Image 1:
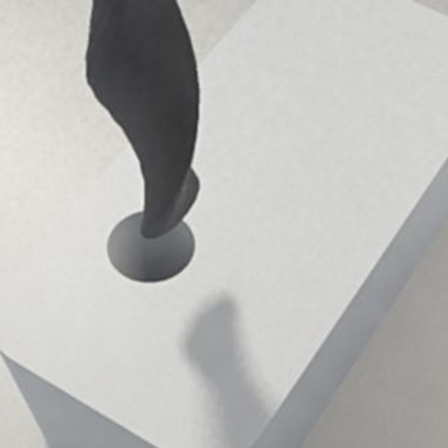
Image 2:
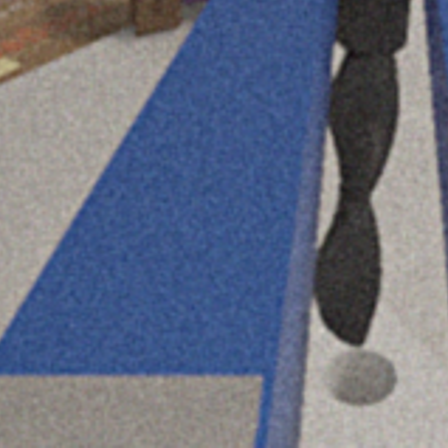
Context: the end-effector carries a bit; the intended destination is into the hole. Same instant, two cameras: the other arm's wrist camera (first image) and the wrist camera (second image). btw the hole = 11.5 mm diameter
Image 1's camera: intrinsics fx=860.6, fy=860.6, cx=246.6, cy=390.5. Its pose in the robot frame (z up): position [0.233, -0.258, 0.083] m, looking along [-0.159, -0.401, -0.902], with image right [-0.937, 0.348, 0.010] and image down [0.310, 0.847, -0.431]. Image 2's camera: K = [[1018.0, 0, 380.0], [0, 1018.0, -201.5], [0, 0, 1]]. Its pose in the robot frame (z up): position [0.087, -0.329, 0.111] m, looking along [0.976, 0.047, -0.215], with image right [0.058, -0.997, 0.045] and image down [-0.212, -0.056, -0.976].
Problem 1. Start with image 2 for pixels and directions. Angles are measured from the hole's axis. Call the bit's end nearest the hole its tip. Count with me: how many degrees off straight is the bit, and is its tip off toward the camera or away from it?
3.0 degrees, toward the camera.

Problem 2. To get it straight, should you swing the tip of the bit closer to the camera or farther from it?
farther

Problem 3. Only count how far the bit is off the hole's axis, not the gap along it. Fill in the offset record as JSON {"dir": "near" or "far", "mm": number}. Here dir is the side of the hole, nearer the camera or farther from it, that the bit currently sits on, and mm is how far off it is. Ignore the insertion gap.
{"dir": "near", "mm": 2}

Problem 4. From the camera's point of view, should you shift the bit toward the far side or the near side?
The far side

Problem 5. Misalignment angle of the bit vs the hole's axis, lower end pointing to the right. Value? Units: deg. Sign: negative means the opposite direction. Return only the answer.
-2.9

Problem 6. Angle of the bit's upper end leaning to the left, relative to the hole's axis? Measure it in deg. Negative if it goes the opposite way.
-2.9

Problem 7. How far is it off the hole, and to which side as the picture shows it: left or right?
3 mm to the left

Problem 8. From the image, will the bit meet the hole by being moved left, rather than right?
No
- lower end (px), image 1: [170, 205]
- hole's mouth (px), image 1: [151, 245]
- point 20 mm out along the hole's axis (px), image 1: [134, 138]
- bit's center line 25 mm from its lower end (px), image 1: [132, 29]
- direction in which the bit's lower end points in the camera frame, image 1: [0.06, 0.45, 0.89]
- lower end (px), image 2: [341, 325]
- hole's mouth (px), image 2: [359, 376]
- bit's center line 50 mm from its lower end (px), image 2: [372, 9]
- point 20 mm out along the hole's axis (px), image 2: [365, 263]
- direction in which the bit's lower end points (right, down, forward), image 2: [-0.10, 0.98, 0.16]
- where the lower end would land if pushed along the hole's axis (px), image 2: [338, 387]
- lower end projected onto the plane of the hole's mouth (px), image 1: [176, 258]

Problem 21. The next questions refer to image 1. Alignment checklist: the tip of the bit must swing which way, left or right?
left
